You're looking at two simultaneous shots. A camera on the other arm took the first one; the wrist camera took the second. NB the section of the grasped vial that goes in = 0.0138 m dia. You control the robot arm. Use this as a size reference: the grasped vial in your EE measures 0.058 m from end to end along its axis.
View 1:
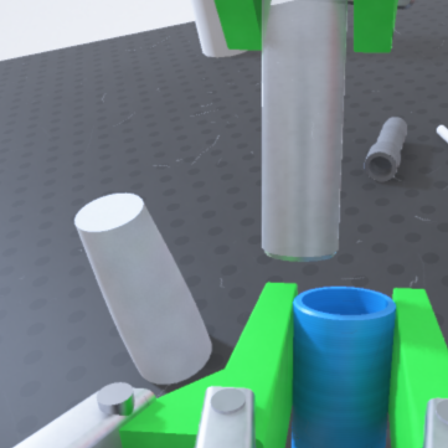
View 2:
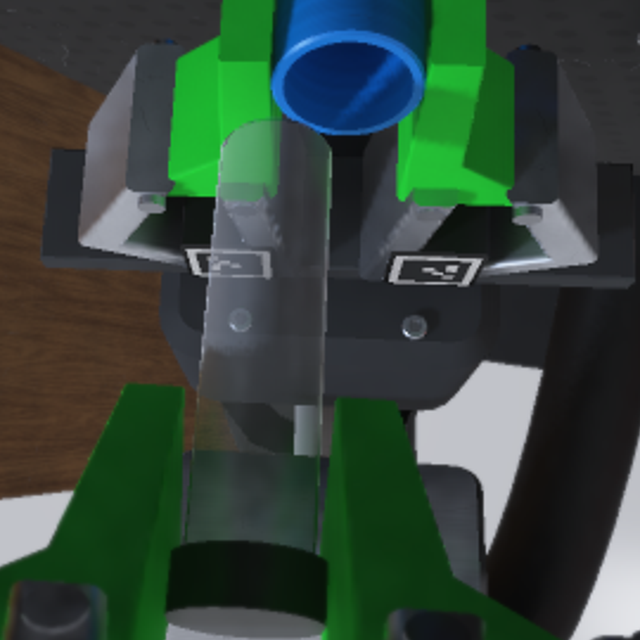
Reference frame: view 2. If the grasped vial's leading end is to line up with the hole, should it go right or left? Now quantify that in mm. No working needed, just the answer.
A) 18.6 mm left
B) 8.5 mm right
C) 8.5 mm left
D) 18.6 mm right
B
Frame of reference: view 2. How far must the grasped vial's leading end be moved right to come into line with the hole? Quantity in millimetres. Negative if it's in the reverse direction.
8.5
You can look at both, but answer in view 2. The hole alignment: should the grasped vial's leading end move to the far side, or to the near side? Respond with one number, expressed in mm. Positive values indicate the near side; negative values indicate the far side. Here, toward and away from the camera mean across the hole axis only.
1.0
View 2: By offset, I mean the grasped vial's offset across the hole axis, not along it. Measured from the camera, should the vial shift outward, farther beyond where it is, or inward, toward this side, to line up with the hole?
Inward
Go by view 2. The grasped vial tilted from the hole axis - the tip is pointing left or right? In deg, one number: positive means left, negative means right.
0
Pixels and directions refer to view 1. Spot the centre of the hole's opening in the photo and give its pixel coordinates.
(344, 300)
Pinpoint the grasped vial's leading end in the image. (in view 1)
(300, 253)
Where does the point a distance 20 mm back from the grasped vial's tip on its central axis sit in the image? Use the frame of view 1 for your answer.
(302, 140)
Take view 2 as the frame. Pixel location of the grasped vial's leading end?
(276, 149)
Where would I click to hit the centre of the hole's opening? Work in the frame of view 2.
(347, 88)
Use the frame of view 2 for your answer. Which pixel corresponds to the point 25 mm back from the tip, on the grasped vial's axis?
(264, 329)
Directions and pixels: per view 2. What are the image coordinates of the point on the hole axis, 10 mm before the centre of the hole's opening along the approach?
(345, 153)
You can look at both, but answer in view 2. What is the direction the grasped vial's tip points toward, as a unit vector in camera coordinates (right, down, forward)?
[0.08, -0.91, 0.40]
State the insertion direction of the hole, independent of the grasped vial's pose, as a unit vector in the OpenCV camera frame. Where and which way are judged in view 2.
[0.08, -0.91, 0.40]
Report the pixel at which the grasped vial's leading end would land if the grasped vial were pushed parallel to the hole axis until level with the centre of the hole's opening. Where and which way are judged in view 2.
(280, 92)
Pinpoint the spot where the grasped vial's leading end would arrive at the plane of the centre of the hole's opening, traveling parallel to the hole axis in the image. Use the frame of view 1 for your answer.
(299, 300)
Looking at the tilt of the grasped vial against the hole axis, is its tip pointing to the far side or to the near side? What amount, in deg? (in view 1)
0°
